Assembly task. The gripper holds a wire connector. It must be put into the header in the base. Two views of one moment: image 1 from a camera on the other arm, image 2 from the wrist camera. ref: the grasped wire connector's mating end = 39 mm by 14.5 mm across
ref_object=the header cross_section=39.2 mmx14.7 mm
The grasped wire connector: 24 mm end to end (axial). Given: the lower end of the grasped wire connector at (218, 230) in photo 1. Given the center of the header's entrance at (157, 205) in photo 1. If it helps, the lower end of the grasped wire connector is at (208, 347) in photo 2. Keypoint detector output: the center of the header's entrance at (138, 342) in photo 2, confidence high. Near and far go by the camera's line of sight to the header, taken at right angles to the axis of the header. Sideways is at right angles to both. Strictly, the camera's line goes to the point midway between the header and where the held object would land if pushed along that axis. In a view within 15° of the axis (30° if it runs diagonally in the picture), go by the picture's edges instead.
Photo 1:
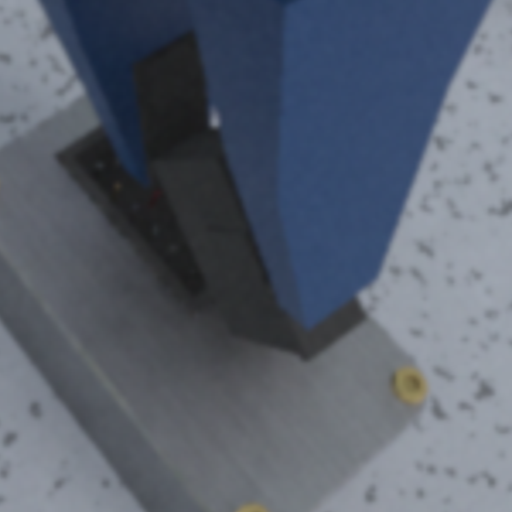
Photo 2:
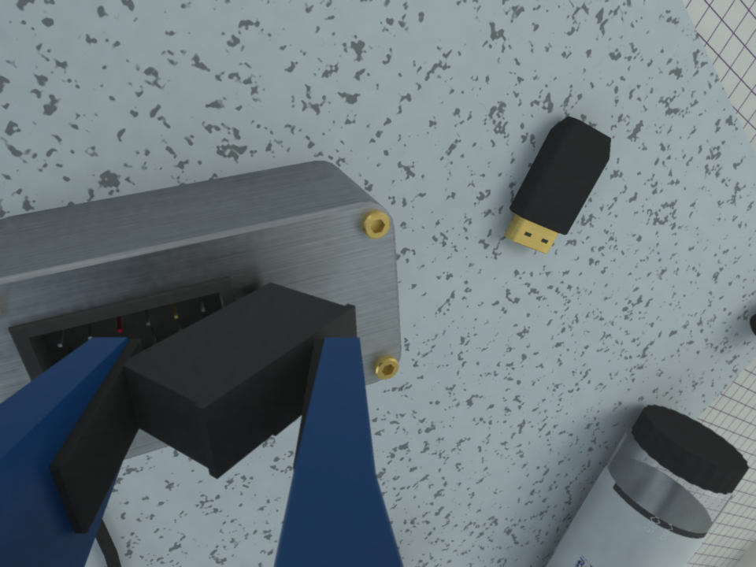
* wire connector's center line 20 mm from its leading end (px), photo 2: (277, 377)

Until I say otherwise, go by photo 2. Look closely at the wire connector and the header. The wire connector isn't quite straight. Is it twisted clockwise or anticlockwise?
clockwise
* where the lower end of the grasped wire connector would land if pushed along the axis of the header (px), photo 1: (205, 252)
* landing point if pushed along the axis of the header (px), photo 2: (200, 321)

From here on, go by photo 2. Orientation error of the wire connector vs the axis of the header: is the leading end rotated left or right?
left

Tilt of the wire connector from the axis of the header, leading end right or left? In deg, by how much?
left, 33°

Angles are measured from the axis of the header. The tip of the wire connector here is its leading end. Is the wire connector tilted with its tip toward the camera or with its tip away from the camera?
It's tilted 3° with its tip away from the camera.

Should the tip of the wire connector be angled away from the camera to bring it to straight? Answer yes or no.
no

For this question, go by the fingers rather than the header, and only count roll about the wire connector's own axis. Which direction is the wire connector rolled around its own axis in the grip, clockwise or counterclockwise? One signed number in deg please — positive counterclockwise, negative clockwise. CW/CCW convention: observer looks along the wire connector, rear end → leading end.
3
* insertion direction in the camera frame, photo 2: [-0.38, -0.44, 0.81]
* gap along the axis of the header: 12 mm
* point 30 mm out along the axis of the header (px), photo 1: (184, 138)
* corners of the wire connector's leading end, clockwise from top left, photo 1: (149, 159), (205, 125), (283, 298), (230, 335)
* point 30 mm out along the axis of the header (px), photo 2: (145, 427)

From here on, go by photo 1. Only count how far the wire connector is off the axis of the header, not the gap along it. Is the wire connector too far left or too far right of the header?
right

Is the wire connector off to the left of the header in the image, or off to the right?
It's off to the right.
